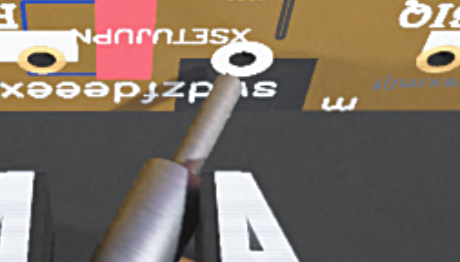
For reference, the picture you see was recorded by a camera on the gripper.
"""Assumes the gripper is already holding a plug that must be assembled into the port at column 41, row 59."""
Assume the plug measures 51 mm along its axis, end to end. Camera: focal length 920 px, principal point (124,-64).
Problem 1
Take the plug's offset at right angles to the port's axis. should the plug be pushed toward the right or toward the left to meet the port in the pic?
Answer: toward the left
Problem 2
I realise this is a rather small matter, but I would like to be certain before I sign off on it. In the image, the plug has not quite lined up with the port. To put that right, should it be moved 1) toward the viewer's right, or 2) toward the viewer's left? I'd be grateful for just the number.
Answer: 2
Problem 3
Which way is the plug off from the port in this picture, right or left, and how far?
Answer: Right, 27.7 mm
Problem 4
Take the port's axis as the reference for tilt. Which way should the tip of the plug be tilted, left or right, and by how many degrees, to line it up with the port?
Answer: Left, 29 degrees
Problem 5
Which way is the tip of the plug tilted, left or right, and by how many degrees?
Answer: Right, 29 degrees
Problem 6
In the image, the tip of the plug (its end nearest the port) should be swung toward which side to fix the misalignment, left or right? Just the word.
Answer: left
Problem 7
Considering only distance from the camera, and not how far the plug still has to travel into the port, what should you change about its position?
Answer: Move it farther from the camera
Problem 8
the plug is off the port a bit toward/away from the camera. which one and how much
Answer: toward, 1.2 mm
